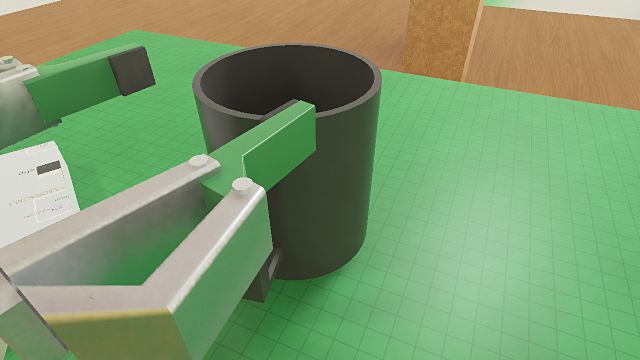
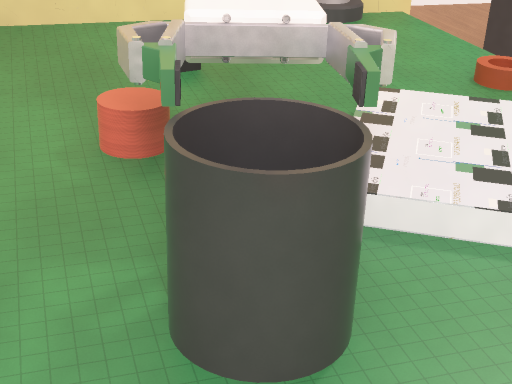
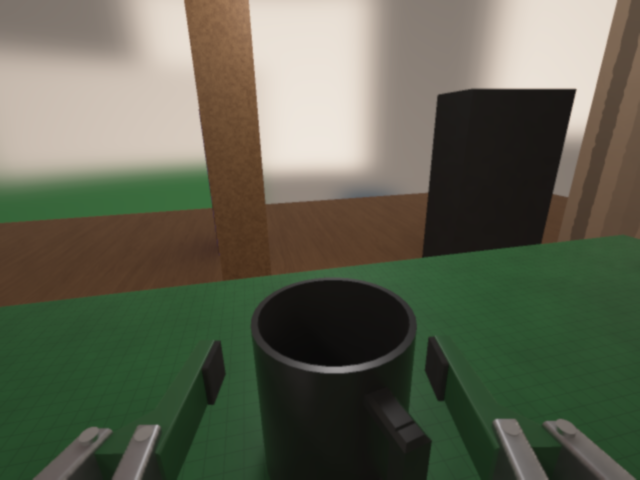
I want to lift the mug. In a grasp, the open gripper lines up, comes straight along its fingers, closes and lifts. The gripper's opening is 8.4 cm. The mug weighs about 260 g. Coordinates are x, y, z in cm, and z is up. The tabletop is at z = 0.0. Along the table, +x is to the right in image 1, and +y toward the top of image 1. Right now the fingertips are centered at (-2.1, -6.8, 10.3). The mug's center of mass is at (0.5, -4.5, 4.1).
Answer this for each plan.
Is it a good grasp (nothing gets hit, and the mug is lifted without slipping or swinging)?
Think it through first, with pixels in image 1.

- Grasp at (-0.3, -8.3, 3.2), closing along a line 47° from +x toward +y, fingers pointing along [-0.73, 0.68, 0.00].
Open fingertips: (194, 294) and (328, 196)
Their height above the table: 3.2 cm
Way in: a finger hits the mug at (358, 201).
Answer: No
